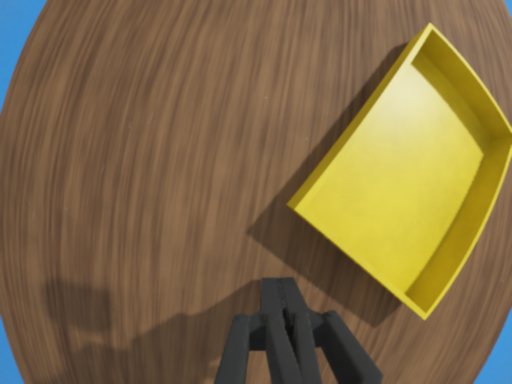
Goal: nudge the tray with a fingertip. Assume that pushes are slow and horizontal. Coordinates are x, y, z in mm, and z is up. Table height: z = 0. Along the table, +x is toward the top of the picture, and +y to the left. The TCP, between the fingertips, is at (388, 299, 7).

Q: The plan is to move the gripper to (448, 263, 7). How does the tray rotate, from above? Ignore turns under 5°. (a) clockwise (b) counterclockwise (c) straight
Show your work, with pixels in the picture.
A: The push goes from (277, 288) to (334, 197).
In the picture, it goes mostly up.
The center of mass is at (429, 163).
The push's line passes left of the center of mass.
Pushing up, left of the center of mass, turns it clockwise.
Answer: a

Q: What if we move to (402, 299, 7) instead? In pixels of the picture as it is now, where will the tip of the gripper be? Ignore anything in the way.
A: (277, 269)

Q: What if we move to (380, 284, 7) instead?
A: (299, 298)

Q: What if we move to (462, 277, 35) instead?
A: (326, 173)
